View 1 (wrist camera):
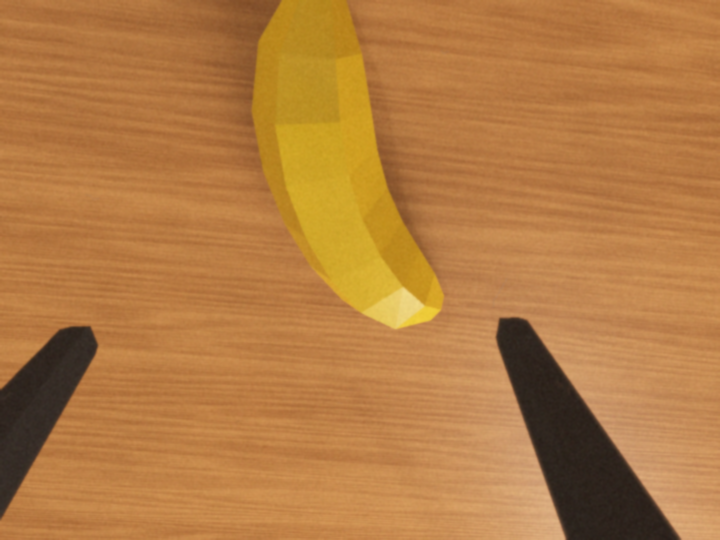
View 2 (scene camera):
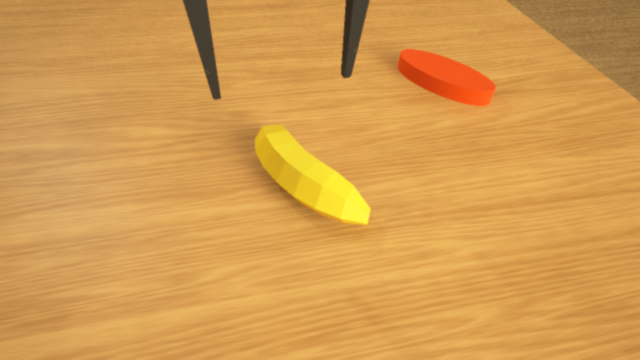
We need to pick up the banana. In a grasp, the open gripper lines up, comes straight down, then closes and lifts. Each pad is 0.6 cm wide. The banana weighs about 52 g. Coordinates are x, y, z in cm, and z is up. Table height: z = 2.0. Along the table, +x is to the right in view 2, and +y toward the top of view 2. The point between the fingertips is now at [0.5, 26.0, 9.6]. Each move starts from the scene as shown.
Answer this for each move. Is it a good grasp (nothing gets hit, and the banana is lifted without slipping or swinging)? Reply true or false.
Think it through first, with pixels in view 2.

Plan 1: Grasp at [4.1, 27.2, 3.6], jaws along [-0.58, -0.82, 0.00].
Open fingertips: [309, 184] and [366, 129]
Their height above the table: 1.6 cm
Way in: a finger hits the banana at [307, 170].
Answer: false

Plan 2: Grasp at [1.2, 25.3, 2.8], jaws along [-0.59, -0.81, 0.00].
Open fingertips: [261, 213] and [327, 153]
Their height above the table: 0.8 cm
Way in: clear.
The fingers overlap it by 2.0 cm from their tips.
Width at the pads: 3.3 cm
Once gripped, the pads press on it about 15° from head-on.
Weight: about 52 g
Center of mass: [300, 170], 0.1 cm horizontally from the middle of where it's gripped
The pads can hold that.
Answer: true

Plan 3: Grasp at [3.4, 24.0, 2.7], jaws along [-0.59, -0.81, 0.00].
Open fingertips: [296, 233] and [359, 168]
Their height above the table: 0.7 cm
Way in: clear.
The fingers overlap it by 2.0 cm from their tips.
Width at the pads: 3.0 cm
Once gripped, the pads press on it head-on.
Weight: about 52 g
Center of mass: [300, 170], 2.8 cm horizontally from the middle of where it's gripped
The pads can hold that.
Answer: true
